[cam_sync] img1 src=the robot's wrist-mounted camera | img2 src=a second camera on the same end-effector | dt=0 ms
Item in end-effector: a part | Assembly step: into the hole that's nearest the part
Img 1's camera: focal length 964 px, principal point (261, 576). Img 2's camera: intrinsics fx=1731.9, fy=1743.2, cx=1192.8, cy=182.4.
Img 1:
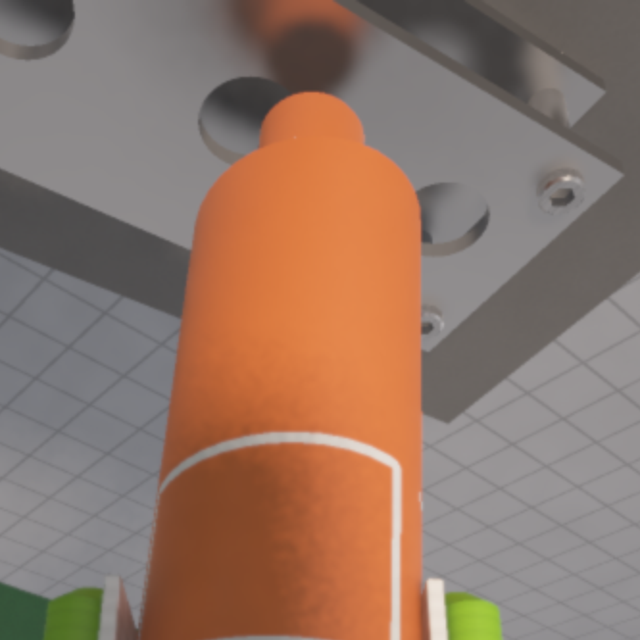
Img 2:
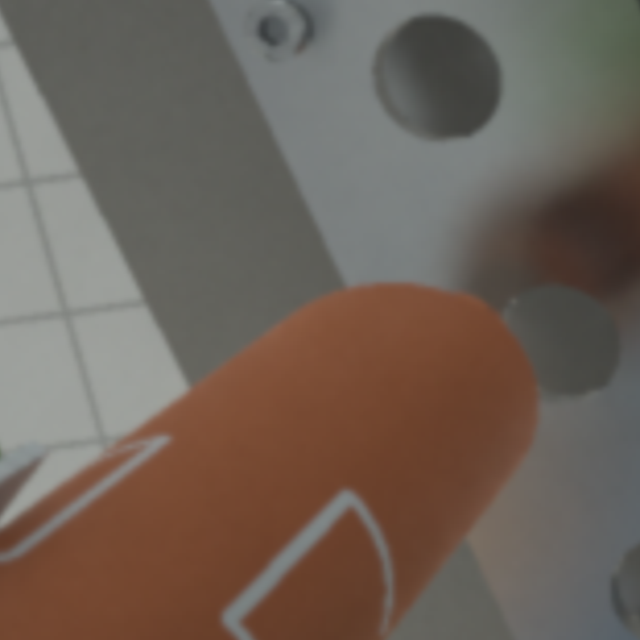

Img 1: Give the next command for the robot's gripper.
Tilt the part's tail end 3 deg right, pivoting on its tip. Shift the part 7 mm left and 4 mm farther from the camera. Then guide it straight in.
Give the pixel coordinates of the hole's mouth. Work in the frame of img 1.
(251, 124)
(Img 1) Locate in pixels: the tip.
(311, 136)
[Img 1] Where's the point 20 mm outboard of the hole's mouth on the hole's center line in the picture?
(247, 247)
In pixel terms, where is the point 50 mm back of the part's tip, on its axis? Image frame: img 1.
(285, 516)
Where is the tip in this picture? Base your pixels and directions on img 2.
(454, 347)
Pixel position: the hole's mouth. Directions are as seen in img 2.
(558, 345)
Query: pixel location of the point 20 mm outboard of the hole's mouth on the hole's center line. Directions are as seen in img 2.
(482, 414)
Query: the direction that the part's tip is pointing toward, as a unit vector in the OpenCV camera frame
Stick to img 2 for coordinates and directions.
[-0.06, -0.25, 0.97]
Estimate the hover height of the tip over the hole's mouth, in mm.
6 mm
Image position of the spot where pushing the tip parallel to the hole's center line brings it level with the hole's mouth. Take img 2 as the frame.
(480, 327)
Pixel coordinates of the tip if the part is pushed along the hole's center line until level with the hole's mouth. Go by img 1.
(311, 98)
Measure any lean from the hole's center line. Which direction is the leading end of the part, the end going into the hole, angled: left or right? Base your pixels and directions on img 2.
left
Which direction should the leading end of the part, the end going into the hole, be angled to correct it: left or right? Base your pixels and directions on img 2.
right
